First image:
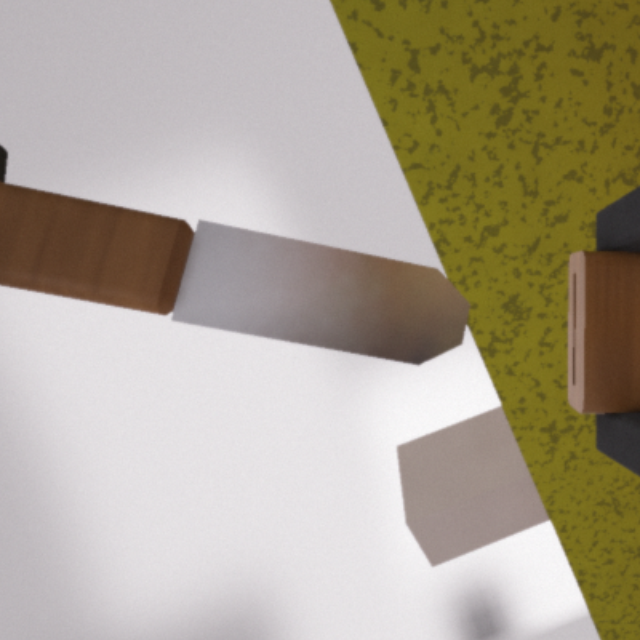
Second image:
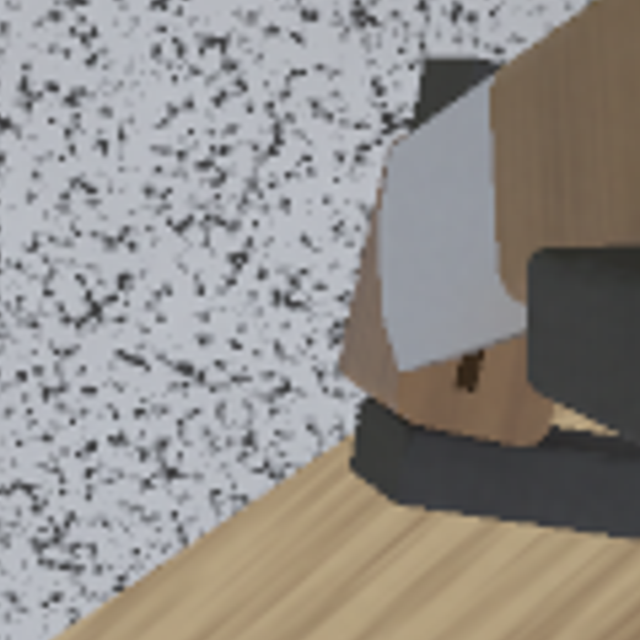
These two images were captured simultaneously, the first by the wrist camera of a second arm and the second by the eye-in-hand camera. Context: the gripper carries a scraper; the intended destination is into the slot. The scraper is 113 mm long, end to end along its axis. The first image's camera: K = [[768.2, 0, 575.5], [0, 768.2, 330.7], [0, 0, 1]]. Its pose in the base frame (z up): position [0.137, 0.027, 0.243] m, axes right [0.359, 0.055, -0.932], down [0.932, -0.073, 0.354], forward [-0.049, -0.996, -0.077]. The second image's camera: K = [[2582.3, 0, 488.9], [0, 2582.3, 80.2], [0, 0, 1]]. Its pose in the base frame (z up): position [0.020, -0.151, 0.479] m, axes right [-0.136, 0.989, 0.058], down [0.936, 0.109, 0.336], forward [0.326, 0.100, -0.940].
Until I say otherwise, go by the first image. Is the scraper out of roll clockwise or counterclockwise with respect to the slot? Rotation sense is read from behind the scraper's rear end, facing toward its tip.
counterclockwise
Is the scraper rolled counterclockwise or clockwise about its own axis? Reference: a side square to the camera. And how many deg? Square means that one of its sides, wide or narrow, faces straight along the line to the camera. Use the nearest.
12 degrees counterclockwise
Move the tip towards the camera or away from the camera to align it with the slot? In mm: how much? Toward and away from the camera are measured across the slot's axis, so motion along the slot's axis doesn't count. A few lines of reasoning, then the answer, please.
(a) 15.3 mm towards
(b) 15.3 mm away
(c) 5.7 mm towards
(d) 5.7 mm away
The first image: tip at (466, 324), slot at (574, 329)
The second image: tip at (383, 269), slot at (487, 288)
Let g be the gap along the axis, d the offset away from the first image's camera, and s the offset downward in the first image
s ≈ -0.9 mm
In the first image it looks 22.6 mm out along the axis: 0.98 g + 0.18 d = 22.6
In the second image it looks -10.0 mm out along the axis: 0.24 g - 0.96 d + 0.16 s = -10.0
Solving: g = 20.2 mm, d = 15.3 mm
=> a
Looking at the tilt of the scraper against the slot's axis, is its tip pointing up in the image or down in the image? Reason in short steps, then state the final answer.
Tip at (466, 324)
50 mm back along its center line: (215, 275)
If it were straight, that would be at (210, 323)
The difference has a component of 47.9 px up in the image
At about 5.06 px/mm, that's 47.9 / 5.06 = 9.5 mm
Its rear end leans asin(9.5 / 50) = 11° that way, so its tip points down in the image
=> down
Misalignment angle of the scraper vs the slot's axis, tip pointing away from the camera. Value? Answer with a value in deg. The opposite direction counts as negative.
0
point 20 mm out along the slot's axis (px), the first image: (470, 329)
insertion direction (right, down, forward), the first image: [0.98, 0.00, 0.18]
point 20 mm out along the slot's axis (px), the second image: (534, 305)
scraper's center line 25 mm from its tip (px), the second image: (446, 236)
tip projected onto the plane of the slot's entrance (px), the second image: (347, 254)
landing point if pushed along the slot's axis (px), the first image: (561, 324)
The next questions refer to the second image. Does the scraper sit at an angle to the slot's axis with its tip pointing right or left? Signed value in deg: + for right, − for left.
-2
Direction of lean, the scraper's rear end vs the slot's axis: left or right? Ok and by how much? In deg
2 degrees right
